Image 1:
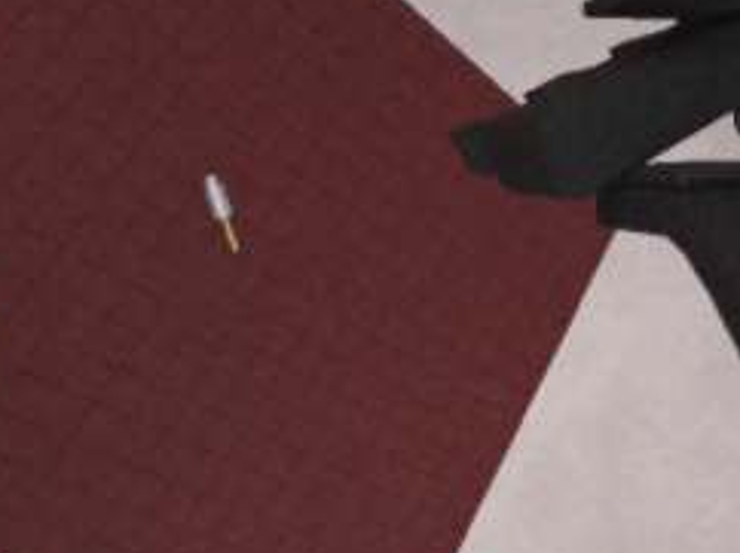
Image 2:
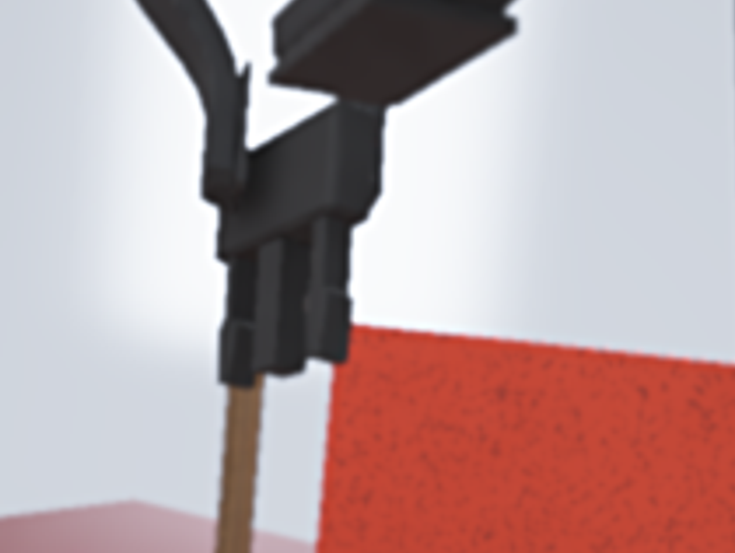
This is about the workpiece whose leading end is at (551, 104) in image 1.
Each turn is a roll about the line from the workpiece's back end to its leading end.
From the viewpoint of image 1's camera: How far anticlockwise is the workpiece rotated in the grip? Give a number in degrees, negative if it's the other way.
+26

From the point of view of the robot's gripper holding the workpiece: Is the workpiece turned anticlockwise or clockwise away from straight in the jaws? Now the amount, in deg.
Anticlockwise, 26°
